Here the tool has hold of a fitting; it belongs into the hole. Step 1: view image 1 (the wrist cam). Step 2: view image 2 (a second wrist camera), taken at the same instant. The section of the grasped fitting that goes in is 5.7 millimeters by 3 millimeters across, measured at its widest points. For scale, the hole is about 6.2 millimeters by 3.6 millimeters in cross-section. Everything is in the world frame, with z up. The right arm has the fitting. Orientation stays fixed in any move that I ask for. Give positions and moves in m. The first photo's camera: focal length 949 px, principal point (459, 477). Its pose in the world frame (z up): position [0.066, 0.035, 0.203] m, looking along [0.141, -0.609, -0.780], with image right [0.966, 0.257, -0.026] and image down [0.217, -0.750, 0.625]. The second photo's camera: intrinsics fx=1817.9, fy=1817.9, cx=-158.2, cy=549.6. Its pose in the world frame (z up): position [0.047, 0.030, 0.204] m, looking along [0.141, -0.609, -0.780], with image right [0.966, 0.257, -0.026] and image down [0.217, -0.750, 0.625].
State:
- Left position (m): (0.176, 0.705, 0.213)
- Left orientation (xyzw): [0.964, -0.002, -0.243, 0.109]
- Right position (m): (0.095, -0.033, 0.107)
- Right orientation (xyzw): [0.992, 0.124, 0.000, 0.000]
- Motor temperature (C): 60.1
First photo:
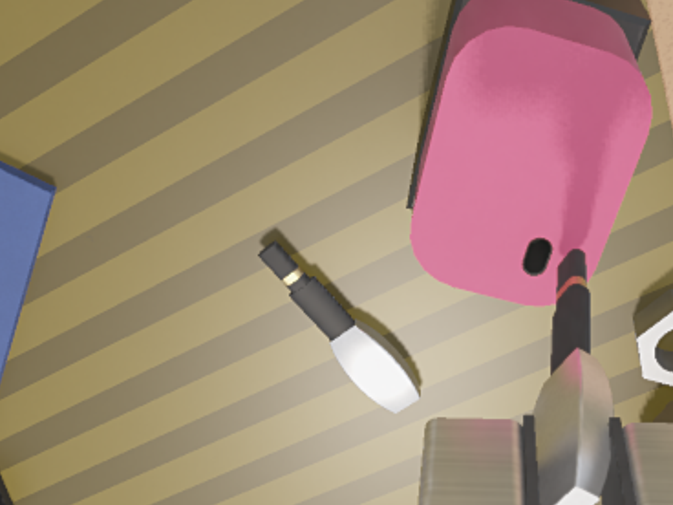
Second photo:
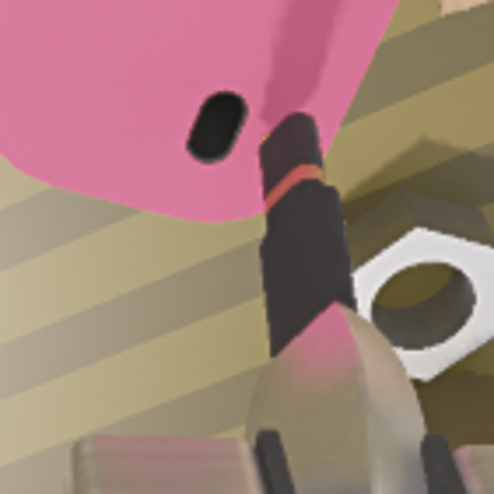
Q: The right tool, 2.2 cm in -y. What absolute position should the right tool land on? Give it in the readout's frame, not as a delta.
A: (0.095, -0.055, 0.107)
